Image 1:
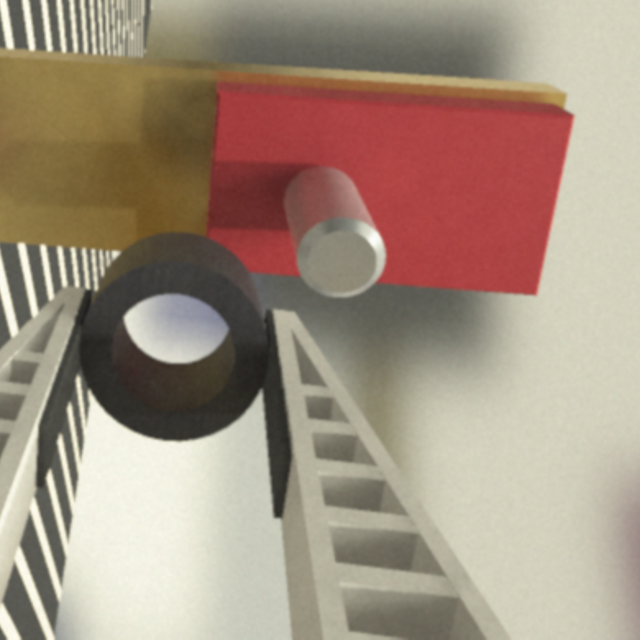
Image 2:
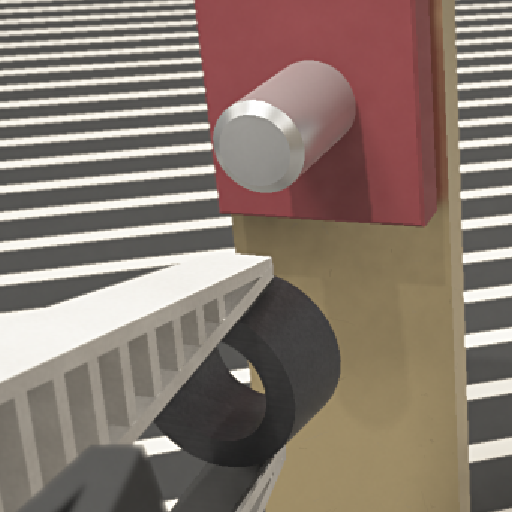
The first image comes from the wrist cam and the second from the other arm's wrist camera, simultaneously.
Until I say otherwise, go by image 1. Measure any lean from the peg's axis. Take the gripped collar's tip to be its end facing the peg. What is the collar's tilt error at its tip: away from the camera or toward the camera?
The tip is off by 7° away from the camera.
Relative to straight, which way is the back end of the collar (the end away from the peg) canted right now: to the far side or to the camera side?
Camera side
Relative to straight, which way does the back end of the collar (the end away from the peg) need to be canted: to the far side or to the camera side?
Far side
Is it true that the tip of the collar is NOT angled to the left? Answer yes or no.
no
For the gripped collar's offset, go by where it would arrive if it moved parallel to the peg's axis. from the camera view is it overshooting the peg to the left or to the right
to the left
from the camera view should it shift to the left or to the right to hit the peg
to the right
